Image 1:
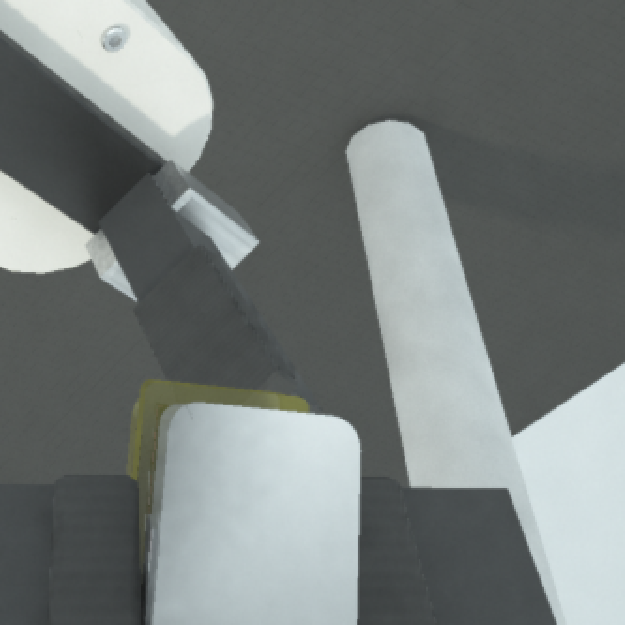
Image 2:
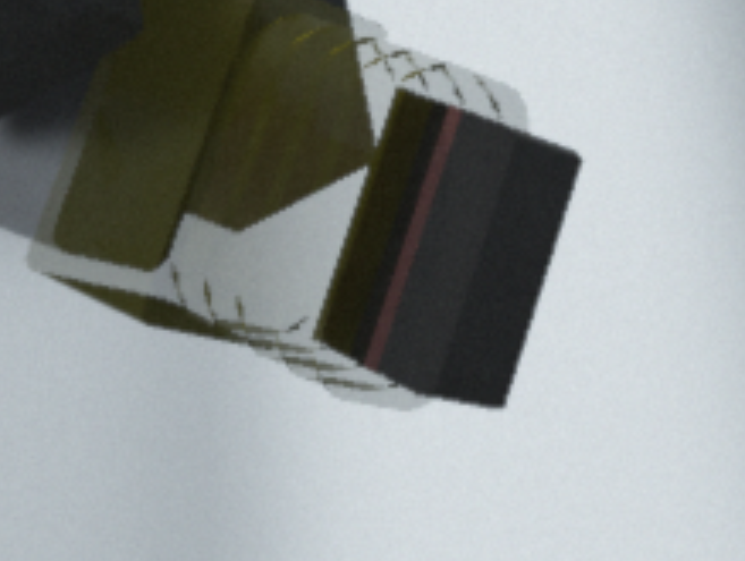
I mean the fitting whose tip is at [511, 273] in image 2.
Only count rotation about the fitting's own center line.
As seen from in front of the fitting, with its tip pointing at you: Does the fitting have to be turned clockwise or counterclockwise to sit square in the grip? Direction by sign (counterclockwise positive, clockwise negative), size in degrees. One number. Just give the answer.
-5
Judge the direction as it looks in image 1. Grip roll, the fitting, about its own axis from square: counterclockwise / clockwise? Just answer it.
clockwise
